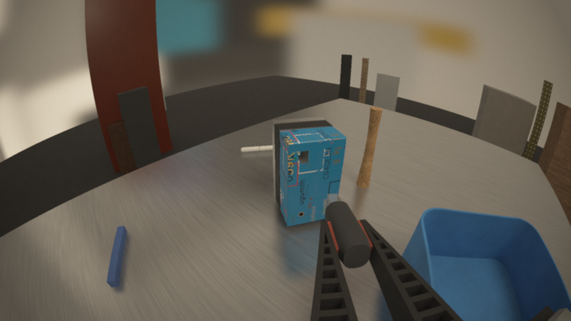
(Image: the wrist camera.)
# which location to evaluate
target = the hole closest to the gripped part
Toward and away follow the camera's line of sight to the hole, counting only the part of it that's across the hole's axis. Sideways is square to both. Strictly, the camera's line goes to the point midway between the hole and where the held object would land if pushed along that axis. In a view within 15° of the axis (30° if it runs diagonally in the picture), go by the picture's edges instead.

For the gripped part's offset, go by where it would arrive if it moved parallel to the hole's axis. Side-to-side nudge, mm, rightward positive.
2.5 mm
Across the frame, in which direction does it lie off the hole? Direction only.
left
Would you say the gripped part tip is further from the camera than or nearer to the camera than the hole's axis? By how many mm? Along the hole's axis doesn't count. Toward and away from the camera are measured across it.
Nearer, 3.7 mm
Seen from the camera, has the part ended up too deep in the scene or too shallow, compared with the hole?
Too shallow
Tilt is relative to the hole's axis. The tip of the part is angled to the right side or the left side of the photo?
It is angled to the right side.
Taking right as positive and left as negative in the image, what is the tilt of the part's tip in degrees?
4°
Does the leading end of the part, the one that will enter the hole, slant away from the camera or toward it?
away
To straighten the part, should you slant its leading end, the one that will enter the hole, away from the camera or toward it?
toward
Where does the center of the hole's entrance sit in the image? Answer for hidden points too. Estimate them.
[304, 157]
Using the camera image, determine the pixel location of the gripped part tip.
[331, 202]
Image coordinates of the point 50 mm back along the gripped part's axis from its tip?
[353, 248]
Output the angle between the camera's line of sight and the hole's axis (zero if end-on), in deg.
34°
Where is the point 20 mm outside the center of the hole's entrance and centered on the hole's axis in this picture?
[312, 168]
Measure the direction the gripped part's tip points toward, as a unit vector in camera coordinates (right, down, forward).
[-0.01, -0.25, 0.97]
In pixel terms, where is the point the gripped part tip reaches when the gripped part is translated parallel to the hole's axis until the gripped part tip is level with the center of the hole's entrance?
[300, 156]
